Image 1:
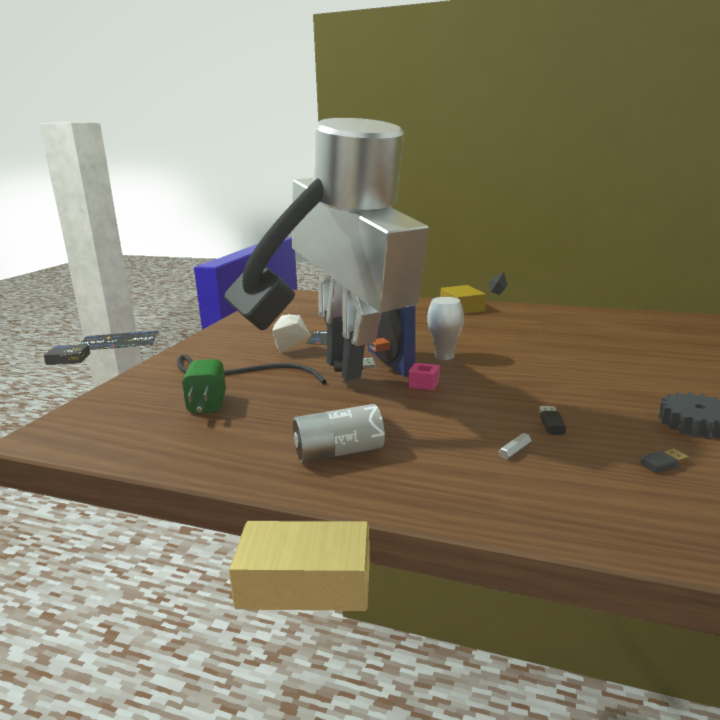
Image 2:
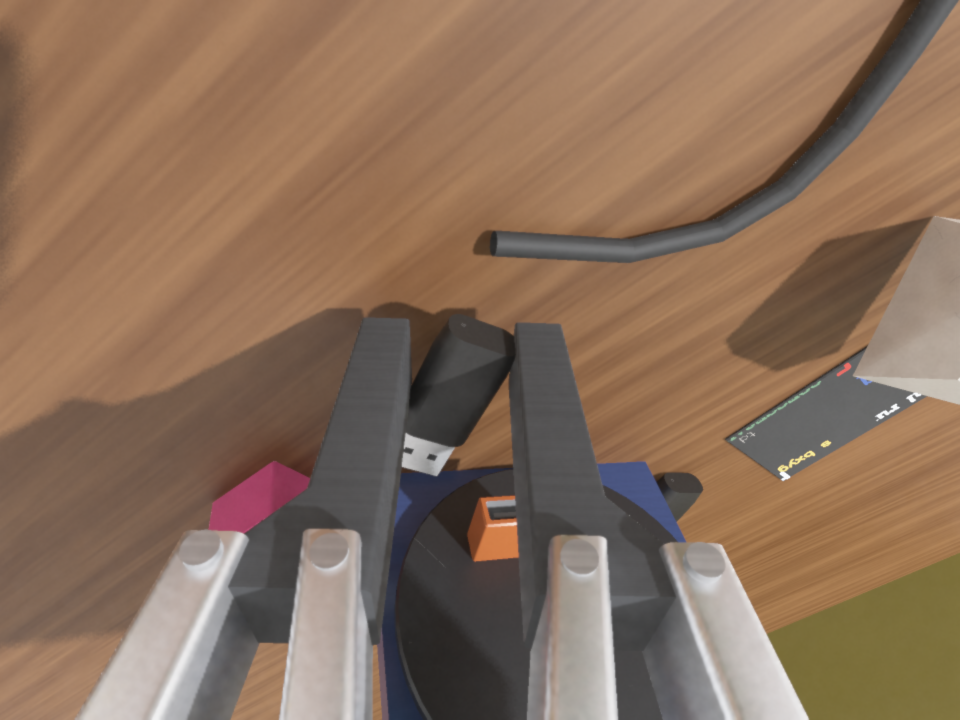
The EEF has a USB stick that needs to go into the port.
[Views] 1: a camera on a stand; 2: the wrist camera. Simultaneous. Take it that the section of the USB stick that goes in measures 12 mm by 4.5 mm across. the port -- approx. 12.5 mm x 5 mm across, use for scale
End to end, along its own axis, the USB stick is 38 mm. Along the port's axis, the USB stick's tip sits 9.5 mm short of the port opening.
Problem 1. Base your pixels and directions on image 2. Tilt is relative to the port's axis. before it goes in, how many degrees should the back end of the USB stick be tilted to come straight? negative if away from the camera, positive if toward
+4.6°
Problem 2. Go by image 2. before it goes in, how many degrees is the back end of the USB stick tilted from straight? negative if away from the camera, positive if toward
-4.6°
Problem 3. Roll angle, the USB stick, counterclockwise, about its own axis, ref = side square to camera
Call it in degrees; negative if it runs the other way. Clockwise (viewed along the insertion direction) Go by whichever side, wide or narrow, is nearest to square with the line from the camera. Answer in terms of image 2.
18.7
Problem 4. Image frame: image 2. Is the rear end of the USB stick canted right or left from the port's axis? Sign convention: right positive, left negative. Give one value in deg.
12.3
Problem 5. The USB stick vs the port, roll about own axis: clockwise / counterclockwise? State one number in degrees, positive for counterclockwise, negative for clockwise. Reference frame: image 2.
-11.6
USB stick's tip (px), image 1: [374, 362]
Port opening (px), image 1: [372, 346]
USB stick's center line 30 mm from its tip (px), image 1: [342, 365]
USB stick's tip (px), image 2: [411, 461]
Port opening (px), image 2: [513, 509]
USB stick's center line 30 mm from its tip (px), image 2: [466, 366]
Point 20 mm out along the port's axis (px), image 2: [535, 455]
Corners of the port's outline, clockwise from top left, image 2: [485, 501], [535, 498], [541, 516], [490, 520]
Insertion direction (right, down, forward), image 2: [-0.18, 0.74, 0.64]
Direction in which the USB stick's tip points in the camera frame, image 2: [-0.40, 0.71, 0.58]
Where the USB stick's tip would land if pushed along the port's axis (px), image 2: [407, 487]
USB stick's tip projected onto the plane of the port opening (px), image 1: [383, 361]
